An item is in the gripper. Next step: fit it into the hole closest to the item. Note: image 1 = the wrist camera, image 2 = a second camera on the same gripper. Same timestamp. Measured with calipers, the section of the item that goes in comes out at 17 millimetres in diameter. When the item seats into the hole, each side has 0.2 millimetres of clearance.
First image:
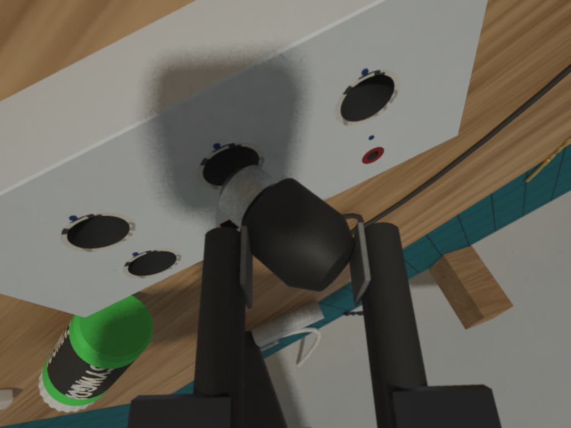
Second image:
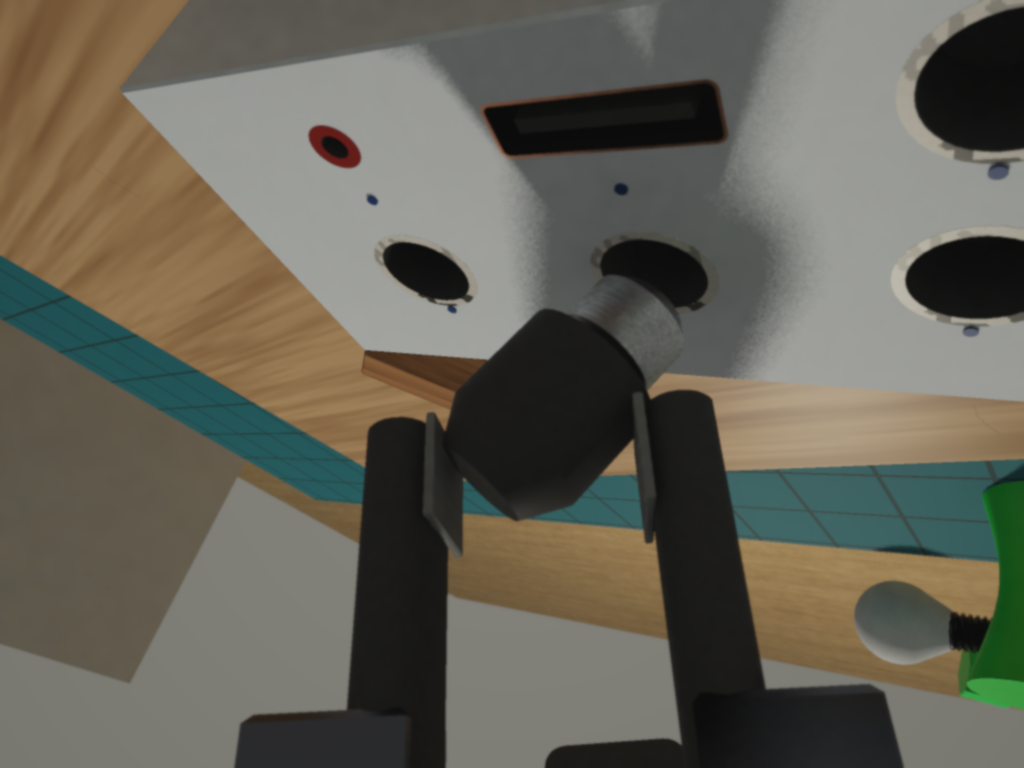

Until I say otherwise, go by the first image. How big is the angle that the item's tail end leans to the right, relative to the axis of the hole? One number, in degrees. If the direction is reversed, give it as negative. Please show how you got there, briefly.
Tip at (235, 185)
30 mm back along its center line: (313, 248)
If it were straight, that would be at (272, 275)
The difference has a component of 48.8 px to the right
At about 3.84 px/mm, that's 48.8 / 3.84 = 12.7 mm
Its tail end leans asin(12.7 / 30) = 25° that way, so its tip points to the left
So: 25

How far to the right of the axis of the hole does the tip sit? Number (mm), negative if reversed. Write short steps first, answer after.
Tip at (235, 185), hole at (231, 167)
Gap along the axis ≈ 6.3 mm
Pushed straight in, it lands at (228, 168)
Its miss has a component of 3.6 px to the left
Scale that way ≈ 3.38 px/mm
Offset = 3.6 / 3.38 = 1.1 mm
So: -1.1

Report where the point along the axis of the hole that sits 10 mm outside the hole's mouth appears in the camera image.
(242, 193)

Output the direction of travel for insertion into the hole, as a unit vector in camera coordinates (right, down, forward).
[-0.37, -0.80, 0.47]

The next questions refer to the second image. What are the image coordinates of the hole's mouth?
(653, 275)

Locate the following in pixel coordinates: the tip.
(650, 306)

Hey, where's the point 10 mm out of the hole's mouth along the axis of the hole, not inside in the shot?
(637, 326)

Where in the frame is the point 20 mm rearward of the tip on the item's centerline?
(564, 395)

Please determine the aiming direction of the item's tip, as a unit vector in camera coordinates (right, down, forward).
[0.68, -0.68, 0.26]

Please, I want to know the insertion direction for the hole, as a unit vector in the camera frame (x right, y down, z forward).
[0.31, -0.85, 0.42]

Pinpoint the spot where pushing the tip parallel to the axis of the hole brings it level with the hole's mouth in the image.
(659, 275)
